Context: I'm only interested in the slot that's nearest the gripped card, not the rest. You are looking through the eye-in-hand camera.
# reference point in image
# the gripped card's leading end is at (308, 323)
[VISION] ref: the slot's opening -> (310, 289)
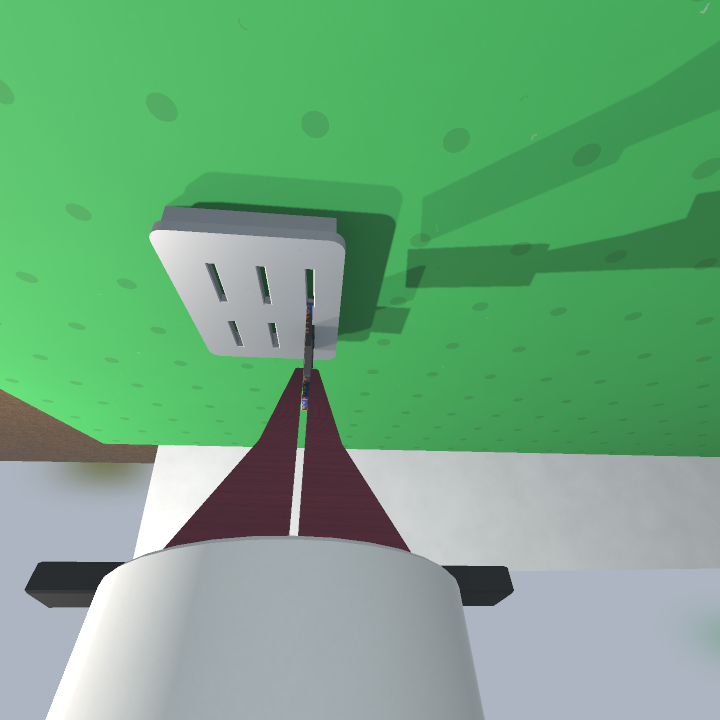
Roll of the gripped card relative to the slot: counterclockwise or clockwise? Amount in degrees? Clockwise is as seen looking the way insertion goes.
3° clockwise

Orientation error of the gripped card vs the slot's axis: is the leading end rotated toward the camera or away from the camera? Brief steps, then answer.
If it were straight, the gripped card would be seen about 59° from end-on
It's seen about 50° from end-on
Its tail end leans 59 - 50 = 9° toward the camera, so its leading end points away from the camera
Final answer: away
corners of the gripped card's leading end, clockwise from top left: (307, 301), (312, 302), (309, 341), (304, 341)
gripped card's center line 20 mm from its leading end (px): (306, 365)
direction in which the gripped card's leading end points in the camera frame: [-0.04, -0.82, 0.57]
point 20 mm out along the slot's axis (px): (307, 332)
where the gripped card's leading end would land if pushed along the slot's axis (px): (310, 291)
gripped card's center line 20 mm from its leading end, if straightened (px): (305, 369)
